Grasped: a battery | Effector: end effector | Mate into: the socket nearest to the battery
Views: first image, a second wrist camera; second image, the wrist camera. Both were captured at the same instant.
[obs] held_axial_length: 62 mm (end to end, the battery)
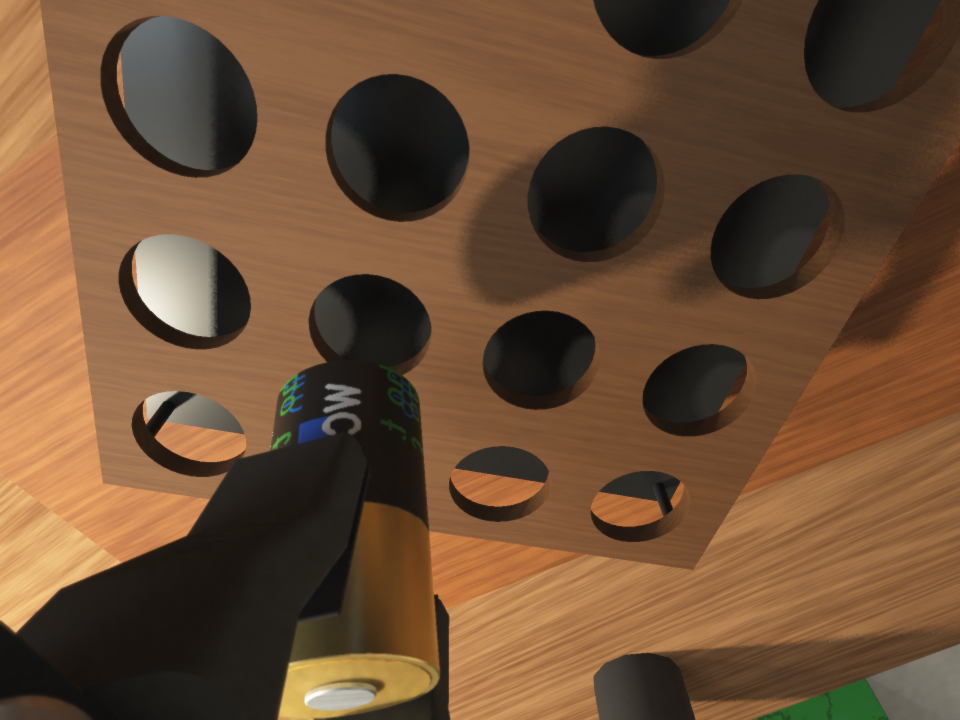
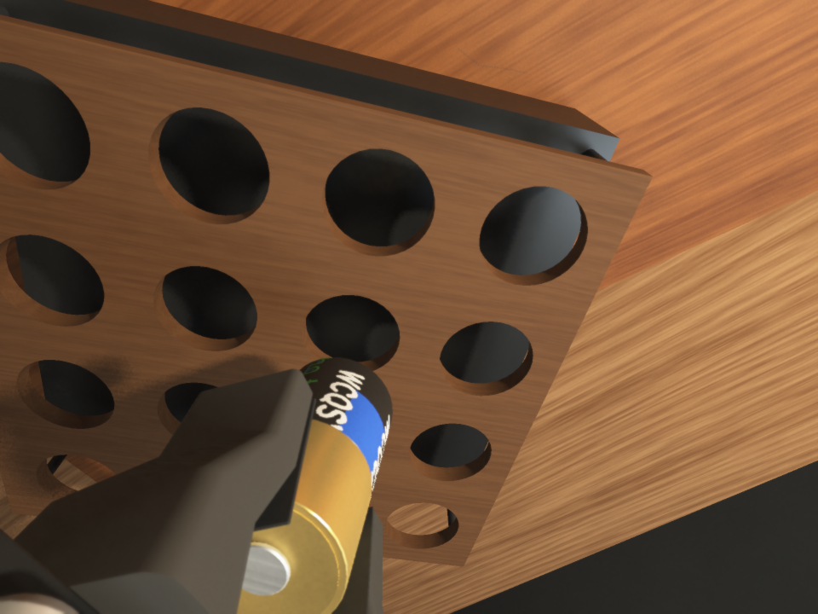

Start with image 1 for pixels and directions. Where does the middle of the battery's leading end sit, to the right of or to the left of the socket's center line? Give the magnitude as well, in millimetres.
0.6 mm right
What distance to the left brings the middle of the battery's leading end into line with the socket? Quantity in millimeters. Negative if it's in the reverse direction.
+0.6
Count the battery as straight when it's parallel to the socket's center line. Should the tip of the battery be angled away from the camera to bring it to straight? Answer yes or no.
yes
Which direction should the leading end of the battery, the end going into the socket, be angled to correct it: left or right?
right
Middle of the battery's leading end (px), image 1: [350, 406]
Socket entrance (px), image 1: [370, 330]
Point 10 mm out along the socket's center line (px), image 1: [365, 348]
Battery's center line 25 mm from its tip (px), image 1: [347, 500]
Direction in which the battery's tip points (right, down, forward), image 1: [-0.13, -0.71, 0.69]
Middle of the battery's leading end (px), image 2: [338, 407]
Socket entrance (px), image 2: [351, 336]
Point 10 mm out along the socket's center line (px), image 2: [348, 353]
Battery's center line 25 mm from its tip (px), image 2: [315, 455]
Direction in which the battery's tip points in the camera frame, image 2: [0.10, -0.28, 0.95]
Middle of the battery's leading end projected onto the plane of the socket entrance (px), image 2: [349, 336]
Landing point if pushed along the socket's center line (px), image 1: [372, 330]
